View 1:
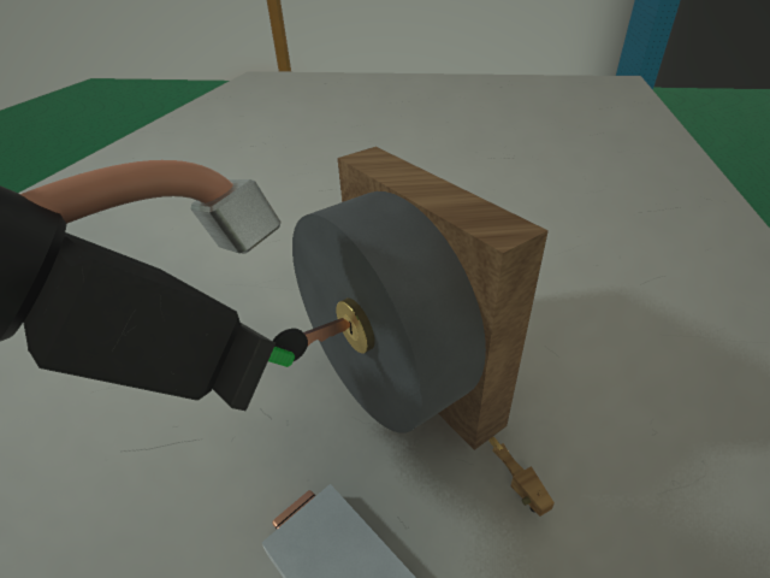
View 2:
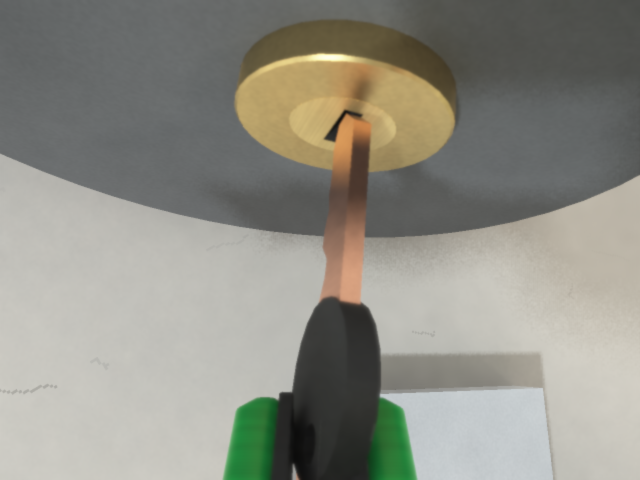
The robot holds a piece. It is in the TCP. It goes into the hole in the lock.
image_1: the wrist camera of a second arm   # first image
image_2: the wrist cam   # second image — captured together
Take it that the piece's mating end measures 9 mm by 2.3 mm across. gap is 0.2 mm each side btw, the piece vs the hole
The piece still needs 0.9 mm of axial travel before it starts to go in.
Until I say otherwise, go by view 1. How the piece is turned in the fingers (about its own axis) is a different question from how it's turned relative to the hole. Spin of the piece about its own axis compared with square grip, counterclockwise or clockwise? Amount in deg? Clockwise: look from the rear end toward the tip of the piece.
18° clockwise
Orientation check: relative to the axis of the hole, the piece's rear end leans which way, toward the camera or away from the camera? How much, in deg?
5° toward
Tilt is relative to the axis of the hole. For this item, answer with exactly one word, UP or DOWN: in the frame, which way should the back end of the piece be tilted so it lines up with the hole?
DOWN
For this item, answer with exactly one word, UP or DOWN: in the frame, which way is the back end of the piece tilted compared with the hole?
UP
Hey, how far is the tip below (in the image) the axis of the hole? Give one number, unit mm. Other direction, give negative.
-2.5
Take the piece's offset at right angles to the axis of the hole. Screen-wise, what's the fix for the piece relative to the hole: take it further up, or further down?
Take it further down on the screen.
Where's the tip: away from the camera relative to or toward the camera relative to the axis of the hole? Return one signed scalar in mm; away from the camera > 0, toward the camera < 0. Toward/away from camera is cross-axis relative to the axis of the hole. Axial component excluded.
-2.7
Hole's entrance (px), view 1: [350, 327]
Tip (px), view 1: [348, 323]
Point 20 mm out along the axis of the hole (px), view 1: [317, 344]
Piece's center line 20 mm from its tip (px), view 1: [314, 336]
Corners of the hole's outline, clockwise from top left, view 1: [348, 320], [351, 322], [352, 335], [350, 332]
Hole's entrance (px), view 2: [342, 127]
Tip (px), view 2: [351, 121]
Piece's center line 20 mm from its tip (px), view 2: [339, 263]
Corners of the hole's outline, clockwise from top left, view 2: [344, 108], [363, 114], [340, 143], [323, 139]
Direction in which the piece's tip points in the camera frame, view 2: [0.09, -0.92, 0.38]
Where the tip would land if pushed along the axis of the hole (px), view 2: [351, 115]
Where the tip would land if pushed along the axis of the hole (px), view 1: [350, 322]
